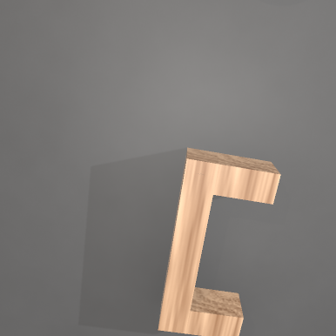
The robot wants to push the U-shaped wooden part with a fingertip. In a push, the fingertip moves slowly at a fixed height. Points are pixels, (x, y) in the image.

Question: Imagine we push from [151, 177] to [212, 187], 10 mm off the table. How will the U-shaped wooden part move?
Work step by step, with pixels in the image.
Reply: In the image, it goes mostly right.
The center of mass is at [201, 245].
The push's line passes above the center of mass.
Pushing right, above the center of mass, turns it clockwise.
Answer: It slides, and turns clockwise by about 20° (seen from above).
